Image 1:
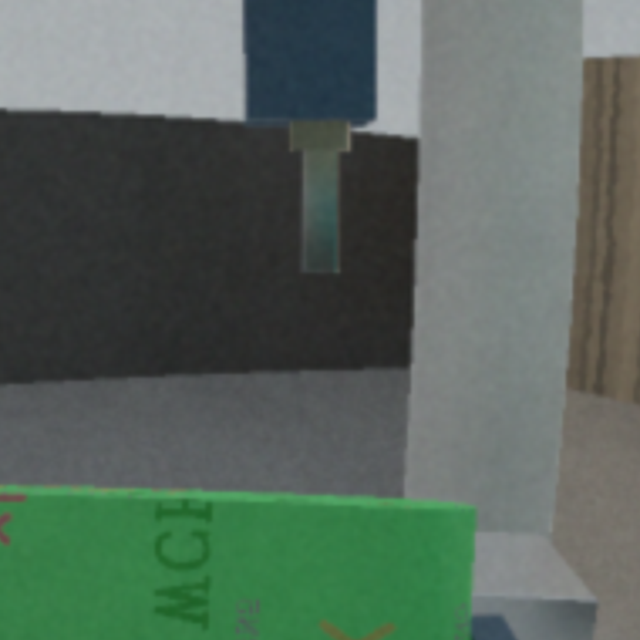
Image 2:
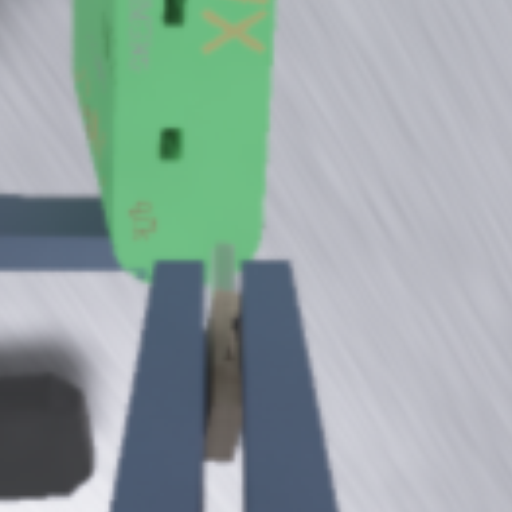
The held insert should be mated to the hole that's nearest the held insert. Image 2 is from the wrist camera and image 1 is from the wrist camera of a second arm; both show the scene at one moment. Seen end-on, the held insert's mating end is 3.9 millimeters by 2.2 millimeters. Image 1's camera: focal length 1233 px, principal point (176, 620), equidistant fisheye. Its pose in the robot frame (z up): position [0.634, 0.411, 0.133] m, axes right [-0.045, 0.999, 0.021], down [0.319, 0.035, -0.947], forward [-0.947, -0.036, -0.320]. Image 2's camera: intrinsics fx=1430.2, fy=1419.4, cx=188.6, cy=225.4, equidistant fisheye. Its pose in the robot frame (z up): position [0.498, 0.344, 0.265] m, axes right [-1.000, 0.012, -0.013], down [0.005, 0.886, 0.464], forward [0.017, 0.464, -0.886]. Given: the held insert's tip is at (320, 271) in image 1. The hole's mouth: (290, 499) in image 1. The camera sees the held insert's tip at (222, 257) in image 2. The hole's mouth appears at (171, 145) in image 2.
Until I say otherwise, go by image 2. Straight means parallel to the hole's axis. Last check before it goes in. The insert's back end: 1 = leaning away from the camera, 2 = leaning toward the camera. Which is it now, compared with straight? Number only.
2
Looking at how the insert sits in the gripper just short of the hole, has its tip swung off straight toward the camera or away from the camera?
Its tip has swung 5° away from the camera.
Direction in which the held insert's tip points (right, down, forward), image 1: [0.01, 0.95, 0.32]
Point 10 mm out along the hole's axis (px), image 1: (294, 407)
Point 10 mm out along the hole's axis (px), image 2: (183, 179)
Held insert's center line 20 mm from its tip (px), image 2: (222, 350)
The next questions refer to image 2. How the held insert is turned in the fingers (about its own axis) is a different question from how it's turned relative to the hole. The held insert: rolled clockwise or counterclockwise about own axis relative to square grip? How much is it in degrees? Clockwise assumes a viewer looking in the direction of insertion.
Unclear from this view: somewhere between 19° clockwise and 11° counterclockwise. A closer look or another angle would help.
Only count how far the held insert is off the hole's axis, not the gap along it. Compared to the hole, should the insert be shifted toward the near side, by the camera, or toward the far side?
Toward the near side, 3.0 mm.
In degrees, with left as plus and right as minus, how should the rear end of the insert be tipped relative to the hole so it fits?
-9°
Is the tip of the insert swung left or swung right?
It's swung right.
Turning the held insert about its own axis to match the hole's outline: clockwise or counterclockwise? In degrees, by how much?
Unclear from this view: probably between 2° clockwise and 28° counterclockwise. I'd look again from closer, or from another side.
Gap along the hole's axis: 25.2 mm
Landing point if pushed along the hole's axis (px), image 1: (313, 499)
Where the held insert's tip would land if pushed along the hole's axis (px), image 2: (185, 162)
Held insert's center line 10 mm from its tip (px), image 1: (320, 182)
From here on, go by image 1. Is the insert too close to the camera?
No.
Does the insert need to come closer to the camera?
Yes.
